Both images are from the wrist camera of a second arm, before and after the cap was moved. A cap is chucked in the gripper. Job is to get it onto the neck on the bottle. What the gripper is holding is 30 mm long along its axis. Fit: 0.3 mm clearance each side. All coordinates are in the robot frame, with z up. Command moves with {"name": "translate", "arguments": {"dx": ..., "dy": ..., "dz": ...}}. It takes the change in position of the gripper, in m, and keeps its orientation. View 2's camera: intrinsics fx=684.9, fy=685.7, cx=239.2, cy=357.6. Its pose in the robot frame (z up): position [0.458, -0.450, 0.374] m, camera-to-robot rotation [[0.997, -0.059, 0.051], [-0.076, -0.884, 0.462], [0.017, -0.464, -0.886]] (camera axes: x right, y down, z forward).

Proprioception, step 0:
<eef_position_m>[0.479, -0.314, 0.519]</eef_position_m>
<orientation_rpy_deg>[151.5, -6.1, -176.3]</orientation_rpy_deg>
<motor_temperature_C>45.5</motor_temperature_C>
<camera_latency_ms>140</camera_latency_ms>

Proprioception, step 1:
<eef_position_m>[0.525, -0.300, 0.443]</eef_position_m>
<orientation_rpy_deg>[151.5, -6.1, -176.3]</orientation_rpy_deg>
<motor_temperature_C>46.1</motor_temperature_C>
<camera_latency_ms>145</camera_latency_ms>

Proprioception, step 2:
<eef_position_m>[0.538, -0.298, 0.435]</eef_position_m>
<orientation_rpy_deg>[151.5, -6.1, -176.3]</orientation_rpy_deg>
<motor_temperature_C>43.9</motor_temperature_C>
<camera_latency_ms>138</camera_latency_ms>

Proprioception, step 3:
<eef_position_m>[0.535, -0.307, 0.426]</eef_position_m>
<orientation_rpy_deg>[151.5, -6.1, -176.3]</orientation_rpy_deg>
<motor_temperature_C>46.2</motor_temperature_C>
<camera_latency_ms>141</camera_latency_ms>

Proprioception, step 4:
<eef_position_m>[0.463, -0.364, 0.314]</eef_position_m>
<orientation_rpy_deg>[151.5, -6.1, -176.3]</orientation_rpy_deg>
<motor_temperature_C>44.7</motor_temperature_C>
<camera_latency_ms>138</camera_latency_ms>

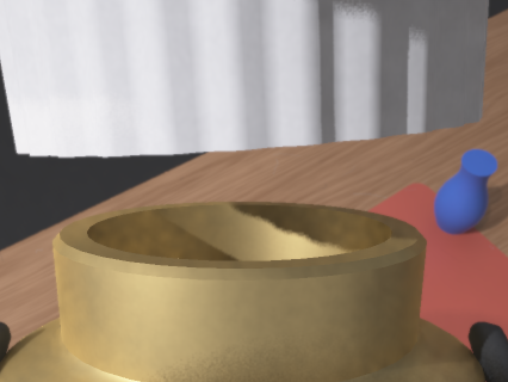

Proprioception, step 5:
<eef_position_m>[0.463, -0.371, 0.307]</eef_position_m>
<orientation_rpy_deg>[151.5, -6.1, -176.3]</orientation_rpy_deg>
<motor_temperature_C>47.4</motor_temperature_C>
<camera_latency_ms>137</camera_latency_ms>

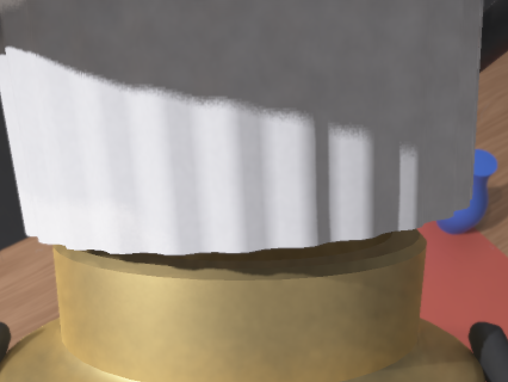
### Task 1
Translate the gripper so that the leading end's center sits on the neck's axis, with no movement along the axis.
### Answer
{"name": "translate", "arguments": {"dx": -0.001, "dy": 0.003, "dz": -0.003}}

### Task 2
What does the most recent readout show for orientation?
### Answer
[151.5, -6.1, -176.3]

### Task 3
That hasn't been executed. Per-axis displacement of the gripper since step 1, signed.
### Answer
[-0.062, -0.071, -0.136]
